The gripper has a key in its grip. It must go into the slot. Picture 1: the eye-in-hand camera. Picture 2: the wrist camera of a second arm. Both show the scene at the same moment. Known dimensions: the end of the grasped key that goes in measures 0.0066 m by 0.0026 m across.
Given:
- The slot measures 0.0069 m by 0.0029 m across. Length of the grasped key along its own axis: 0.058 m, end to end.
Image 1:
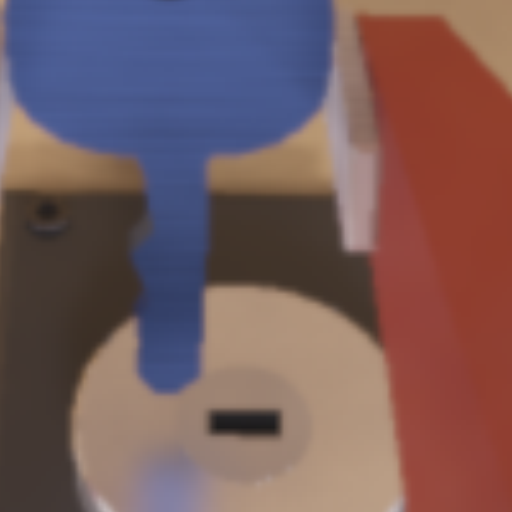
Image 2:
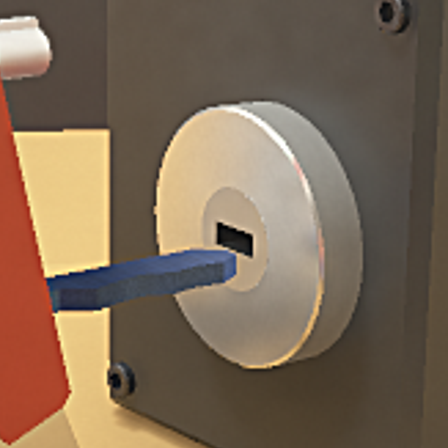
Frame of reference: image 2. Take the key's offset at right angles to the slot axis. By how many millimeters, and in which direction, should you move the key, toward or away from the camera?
6.8 mm away from the camera
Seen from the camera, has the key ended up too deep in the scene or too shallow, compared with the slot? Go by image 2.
Too shallow
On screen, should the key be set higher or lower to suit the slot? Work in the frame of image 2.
higher
